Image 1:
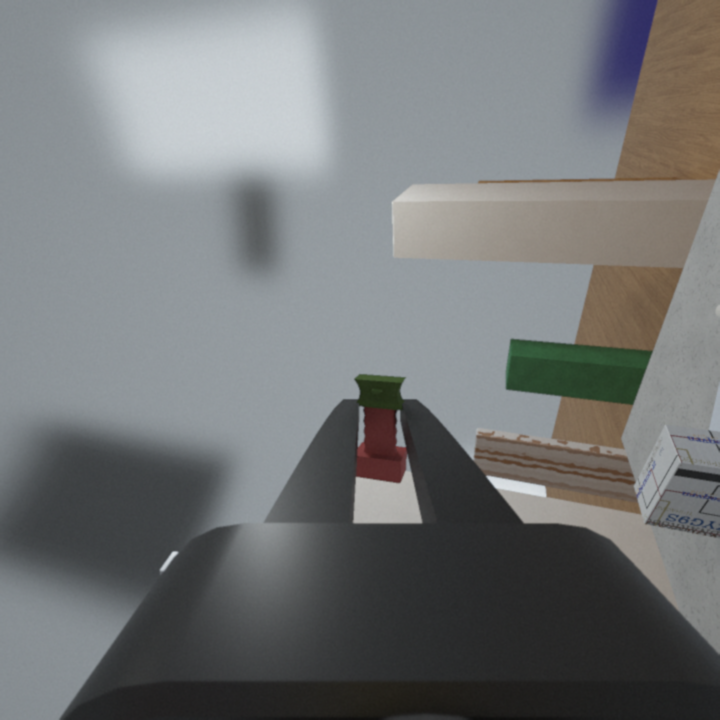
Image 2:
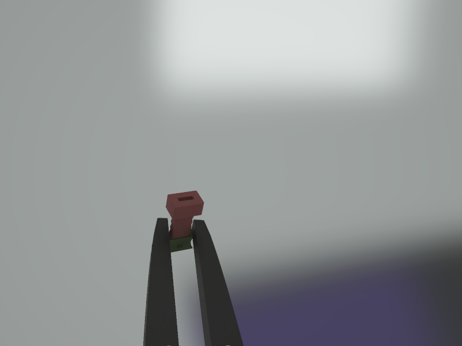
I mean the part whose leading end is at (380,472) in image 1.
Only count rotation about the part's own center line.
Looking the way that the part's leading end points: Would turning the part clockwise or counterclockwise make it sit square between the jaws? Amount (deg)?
17° counterclockwise
